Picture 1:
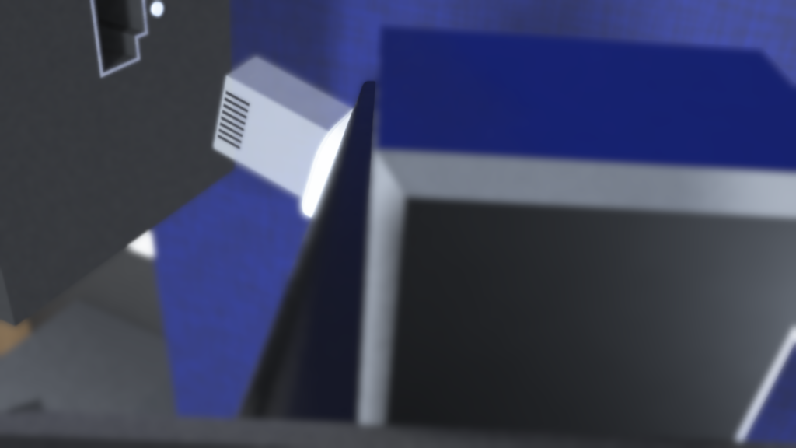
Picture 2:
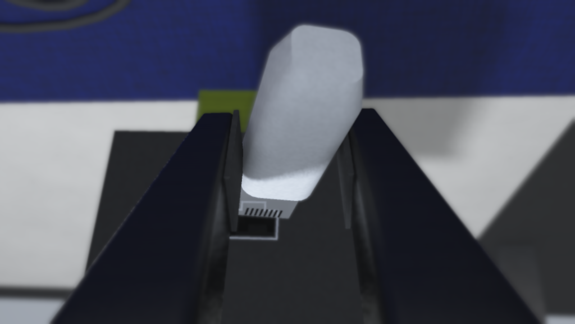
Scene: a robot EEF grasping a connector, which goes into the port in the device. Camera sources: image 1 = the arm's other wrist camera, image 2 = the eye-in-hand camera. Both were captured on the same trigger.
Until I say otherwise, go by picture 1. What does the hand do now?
Swing the connector's rear end 12° toward the top of the picture and 9° to the near side, pivoting on its leading end. Twist it 3° clockwise, as seen from its rear end. Move the connector 5.5 mm toward the top of the picture and 1.4 mm to the far side. Then push it straight in.
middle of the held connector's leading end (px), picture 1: (233,101)
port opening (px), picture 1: (115,24)
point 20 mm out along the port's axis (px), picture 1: (235,58)
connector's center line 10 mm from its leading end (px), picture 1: (298,137)
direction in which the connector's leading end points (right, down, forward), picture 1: [-0.87, -0.48, 0.13]
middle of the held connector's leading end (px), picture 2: (261,202)
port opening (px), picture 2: (252,224)
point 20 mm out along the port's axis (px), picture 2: (244,190)
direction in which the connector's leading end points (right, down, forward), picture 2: [-0.22, 0.48, 0.85]
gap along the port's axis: 22.2 mm
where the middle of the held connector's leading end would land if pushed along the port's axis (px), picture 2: (267,239)
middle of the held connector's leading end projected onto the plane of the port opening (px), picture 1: (99,60)

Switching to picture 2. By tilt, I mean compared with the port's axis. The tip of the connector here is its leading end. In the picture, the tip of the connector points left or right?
left

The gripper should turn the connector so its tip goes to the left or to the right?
So the tip goes to the right.
